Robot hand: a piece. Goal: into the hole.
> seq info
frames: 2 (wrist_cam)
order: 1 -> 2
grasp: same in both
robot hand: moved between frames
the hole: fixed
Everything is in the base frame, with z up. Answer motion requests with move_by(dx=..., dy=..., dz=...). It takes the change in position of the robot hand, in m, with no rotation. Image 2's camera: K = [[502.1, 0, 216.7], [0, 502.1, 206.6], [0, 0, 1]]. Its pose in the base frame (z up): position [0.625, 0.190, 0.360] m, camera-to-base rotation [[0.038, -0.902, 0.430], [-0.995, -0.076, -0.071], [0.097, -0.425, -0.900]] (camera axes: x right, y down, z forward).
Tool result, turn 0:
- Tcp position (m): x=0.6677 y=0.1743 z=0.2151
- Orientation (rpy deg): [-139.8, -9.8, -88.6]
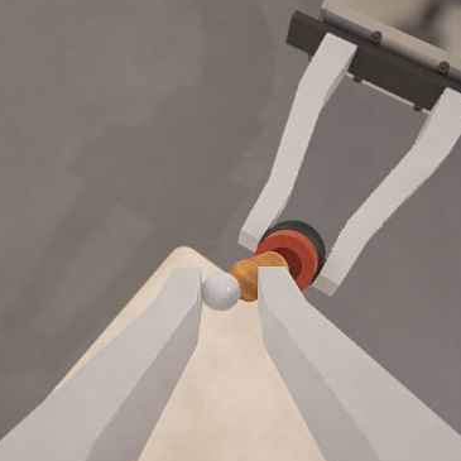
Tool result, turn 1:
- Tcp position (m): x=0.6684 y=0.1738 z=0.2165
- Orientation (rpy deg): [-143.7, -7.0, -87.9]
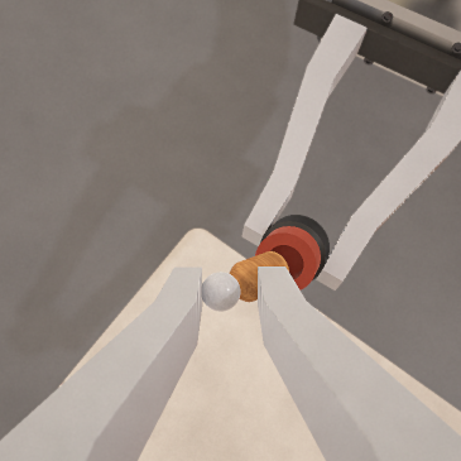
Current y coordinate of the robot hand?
0.1738
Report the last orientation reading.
[-143.7, -7.0, -87.9]
